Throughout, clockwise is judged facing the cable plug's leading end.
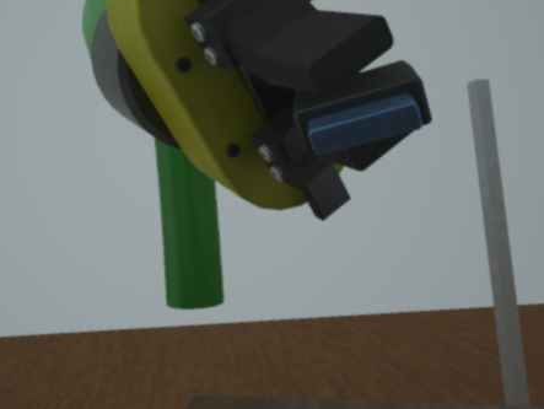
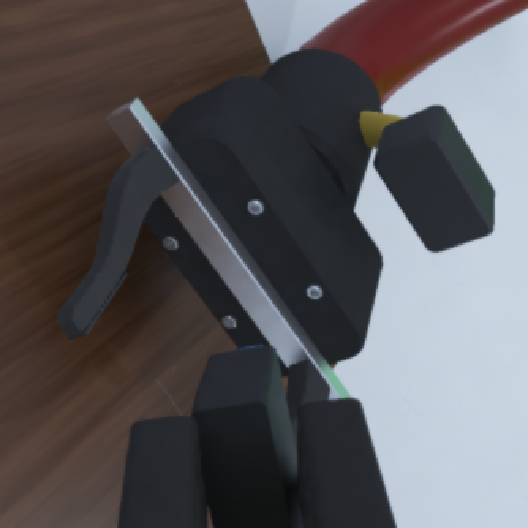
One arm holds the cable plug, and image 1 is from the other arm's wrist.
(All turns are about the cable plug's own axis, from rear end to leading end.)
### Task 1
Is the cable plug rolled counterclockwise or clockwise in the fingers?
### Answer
clockwise
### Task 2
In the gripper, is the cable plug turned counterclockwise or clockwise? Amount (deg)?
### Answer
7° clockwise
